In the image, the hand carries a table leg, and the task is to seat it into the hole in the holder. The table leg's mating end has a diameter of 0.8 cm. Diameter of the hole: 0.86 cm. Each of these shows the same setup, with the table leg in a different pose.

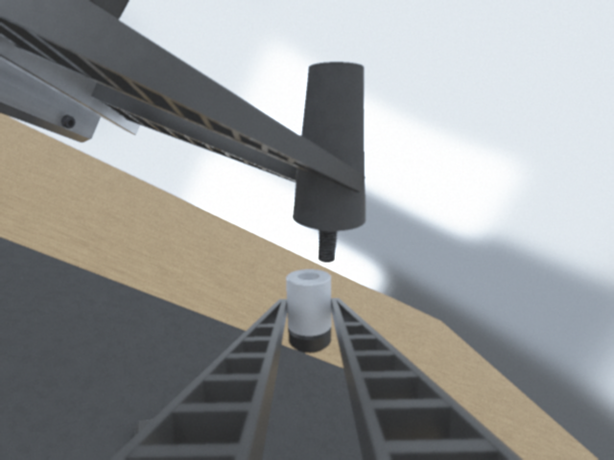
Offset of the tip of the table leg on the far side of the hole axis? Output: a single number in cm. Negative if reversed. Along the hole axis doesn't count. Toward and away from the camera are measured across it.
1.01

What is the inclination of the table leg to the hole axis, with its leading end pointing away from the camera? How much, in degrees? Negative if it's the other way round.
13
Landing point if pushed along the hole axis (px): [326, 267]
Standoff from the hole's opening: 0.37 cm

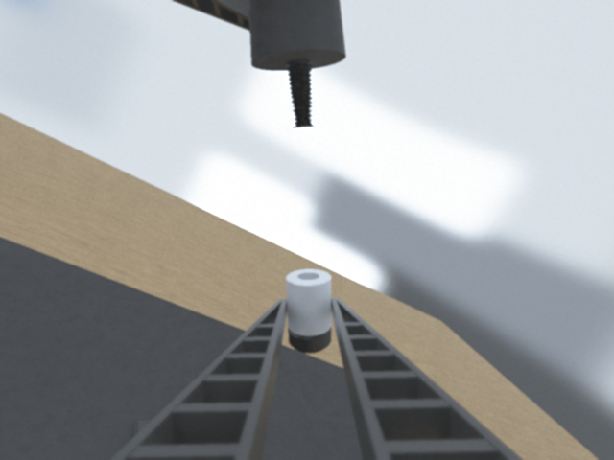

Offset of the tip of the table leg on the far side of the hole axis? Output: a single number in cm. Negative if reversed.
-0.49

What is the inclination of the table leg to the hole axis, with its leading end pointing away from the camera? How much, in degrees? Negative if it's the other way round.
13
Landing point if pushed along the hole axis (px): [306, 280]
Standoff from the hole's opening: 5.35 cm

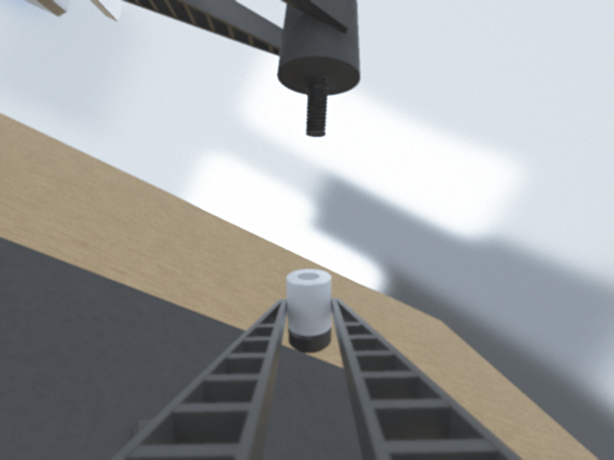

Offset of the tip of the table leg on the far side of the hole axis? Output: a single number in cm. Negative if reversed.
0.03

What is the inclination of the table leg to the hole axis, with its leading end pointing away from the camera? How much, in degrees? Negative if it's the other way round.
-4
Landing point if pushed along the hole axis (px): [317, 275]
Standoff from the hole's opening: 5.19 cm

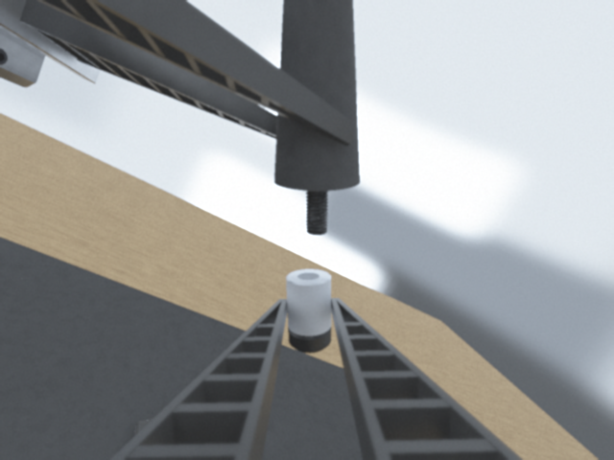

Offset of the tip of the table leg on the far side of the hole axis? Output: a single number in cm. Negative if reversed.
-0.28

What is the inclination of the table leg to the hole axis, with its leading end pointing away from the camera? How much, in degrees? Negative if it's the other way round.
13
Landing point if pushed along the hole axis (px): [317, 278]
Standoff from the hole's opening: 1.78 cm

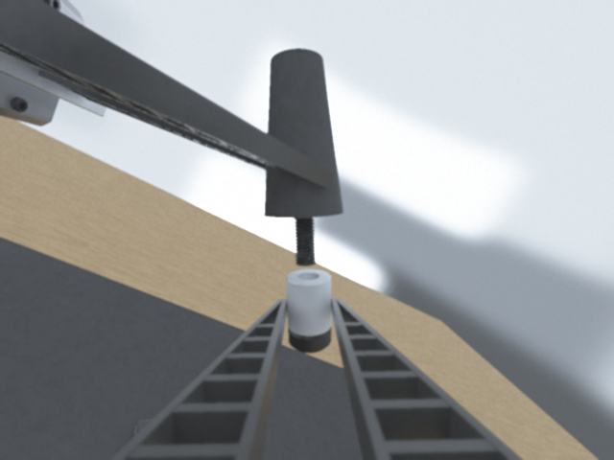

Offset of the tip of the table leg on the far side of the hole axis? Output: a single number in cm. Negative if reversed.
-0.19

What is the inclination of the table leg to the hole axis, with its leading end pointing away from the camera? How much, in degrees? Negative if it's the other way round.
-1
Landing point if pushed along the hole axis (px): [306, 277]
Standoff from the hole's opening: 0.56 cm
